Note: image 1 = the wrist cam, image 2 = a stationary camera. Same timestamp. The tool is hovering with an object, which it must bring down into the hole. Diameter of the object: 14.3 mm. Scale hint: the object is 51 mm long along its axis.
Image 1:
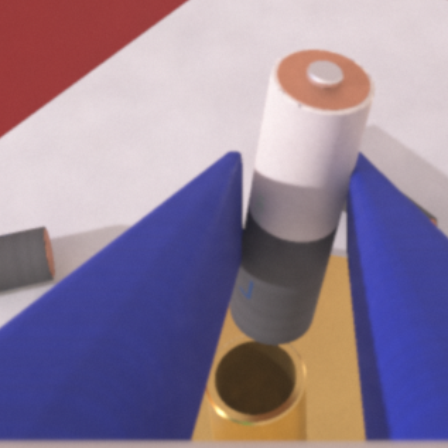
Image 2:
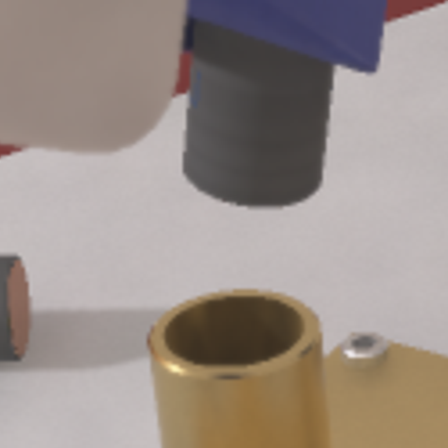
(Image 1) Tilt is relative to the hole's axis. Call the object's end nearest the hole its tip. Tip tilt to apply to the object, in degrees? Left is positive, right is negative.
-10°

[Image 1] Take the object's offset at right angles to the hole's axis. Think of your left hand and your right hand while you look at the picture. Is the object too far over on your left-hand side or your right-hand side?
It's too far over on the right-hand side.

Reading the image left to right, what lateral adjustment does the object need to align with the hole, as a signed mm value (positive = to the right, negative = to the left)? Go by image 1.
-4 mm

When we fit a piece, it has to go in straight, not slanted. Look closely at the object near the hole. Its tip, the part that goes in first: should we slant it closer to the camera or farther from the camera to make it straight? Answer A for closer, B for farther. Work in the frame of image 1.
B

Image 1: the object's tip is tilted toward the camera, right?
yes

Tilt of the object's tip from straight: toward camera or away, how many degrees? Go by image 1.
Toward, 2°
